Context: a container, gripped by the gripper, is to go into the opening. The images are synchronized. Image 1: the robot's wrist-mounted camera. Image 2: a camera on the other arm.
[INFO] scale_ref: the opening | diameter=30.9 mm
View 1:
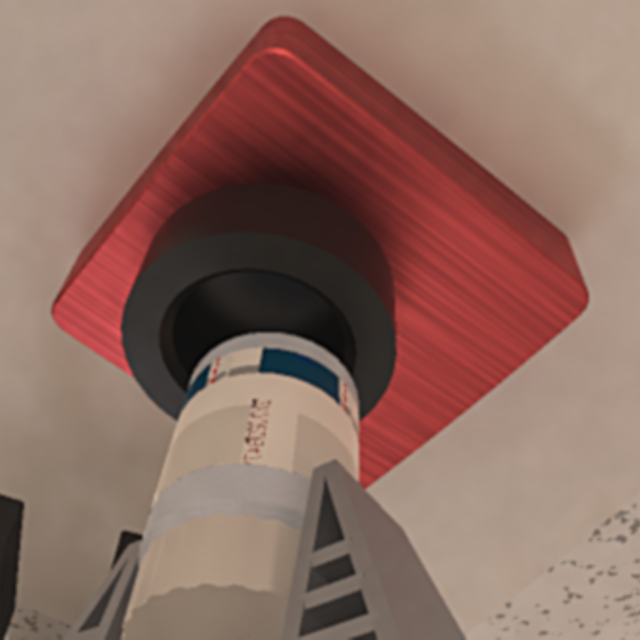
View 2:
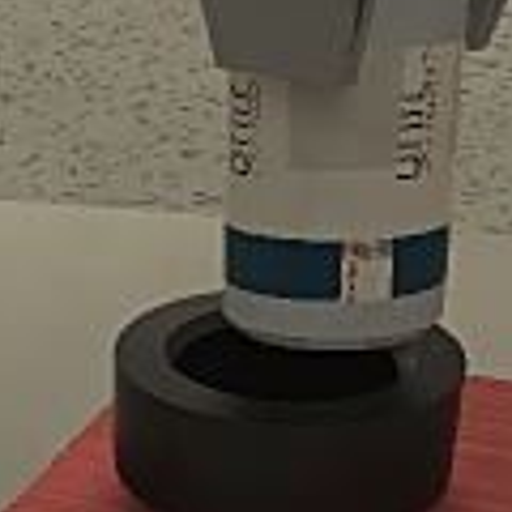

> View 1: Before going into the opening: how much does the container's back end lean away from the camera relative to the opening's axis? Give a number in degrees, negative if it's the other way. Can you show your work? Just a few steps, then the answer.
If it were straight, the container would be seen about 42° from end-on
It's seen about 35° from end-on
Its back end leans 42 - 35 = 7° closer to the camera, so its leading end points farther from the camera
So: -7
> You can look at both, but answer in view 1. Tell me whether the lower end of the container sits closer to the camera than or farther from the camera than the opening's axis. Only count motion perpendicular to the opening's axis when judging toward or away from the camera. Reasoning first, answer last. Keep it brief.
View 1: leading end at (273, 398), opening at (256, 351)
View 2: leading end at (331, 324), opening at (288, 349)
Let g be the gap along the axis, d the offset away from view 1's camera, and s the offset to the right in view 1
s ≈ 4.3 mm
In view 1 it looks 7.7 mm out along the axis: 0.63 g + 0.77 d - 0.02 s = 7.7
In view 2 it looks 3.7 mm out along the axis: 0.92 g - 0.37 d + 0.1 s = 3.7
Solving: g = 5.7 mm, d = 5.4 mm
So: Farther
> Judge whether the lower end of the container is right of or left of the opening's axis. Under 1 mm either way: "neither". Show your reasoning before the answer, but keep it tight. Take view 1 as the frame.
Leading end at (273, 398), opening at (256, 351)
Gap along the axis ≈ 5.7 mm
Pushed straight in, it lands at (277, 378)
Its miss has a component of 24.4 px right
Scale that way ≈ 5.67 px/mm
Offset = 24.4 / 5.67 = 4.3 mm
So: Right
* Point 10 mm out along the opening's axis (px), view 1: (249, 388)
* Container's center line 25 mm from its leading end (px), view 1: (259, 492)
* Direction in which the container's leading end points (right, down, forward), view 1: [0.03, -0.29, 0.96]
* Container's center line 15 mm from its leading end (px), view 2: (336, 211)
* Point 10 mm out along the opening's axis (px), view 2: (293, 281)
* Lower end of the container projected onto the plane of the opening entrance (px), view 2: (328, 363)
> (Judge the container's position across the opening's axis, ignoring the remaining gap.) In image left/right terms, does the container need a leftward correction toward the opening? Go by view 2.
Yes
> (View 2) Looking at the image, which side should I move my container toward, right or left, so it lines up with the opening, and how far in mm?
Left, 5.6 mm
